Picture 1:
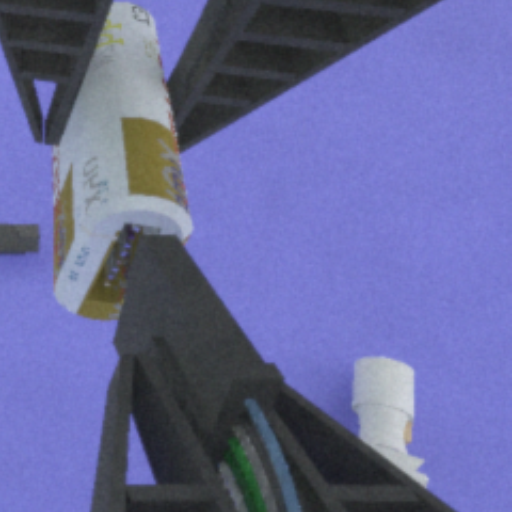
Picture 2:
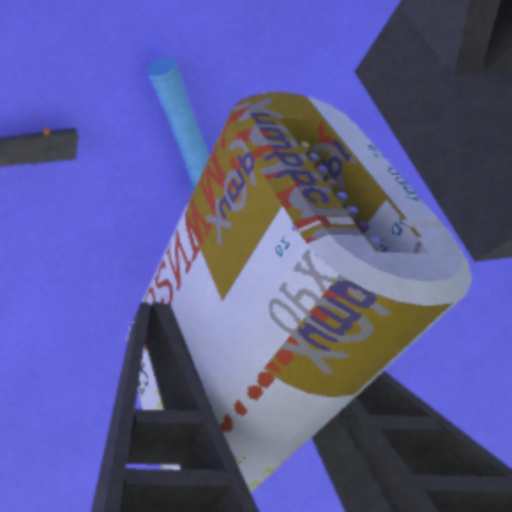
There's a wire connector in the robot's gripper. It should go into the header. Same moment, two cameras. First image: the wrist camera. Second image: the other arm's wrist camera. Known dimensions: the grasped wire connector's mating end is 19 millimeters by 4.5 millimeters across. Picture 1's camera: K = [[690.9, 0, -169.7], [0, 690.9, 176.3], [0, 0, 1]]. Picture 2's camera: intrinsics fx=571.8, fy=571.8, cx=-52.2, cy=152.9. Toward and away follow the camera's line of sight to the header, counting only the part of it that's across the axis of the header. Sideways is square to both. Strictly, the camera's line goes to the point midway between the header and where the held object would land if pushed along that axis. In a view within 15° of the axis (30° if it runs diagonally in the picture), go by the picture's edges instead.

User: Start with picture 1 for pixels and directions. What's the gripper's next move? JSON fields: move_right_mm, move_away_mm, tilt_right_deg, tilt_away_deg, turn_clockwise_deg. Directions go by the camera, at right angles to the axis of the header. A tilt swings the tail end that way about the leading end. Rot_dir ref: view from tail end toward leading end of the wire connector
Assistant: {"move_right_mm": -2.2, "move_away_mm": 5.8, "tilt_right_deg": -16, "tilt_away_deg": 11, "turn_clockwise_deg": 3}
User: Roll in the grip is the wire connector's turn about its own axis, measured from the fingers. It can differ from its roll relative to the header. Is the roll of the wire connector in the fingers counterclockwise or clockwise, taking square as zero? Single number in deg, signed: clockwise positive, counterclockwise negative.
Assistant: -3
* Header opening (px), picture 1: x=121, y=266
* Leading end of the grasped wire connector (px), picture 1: x=141, y=289
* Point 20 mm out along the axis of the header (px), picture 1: x=133, y=389
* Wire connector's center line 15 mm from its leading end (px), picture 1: x=190, y=376
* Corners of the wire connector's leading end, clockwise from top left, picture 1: x=139, y=233, x=174, y=232, x=143, y=340, x=111, y=341
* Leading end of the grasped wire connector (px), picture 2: x=433, y=154
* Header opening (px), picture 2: x=345, y=177
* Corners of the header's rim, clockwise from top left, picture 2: x=278, y=117, x=321, y=119, x=430, y=253, x=375, y=251
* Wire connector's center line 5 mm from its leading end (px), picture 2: x=470, y=118
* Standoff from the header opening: 8.4 mm
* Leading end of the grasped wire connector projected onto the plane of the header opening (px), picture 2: x=378, y=222
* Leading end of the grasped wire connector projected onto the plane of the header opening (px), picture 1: x=135, y=241
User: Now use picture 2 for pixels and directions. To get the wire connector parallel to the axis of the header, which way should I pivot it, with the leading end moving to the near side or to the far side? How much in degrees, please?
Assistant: 19 degrees to the near side
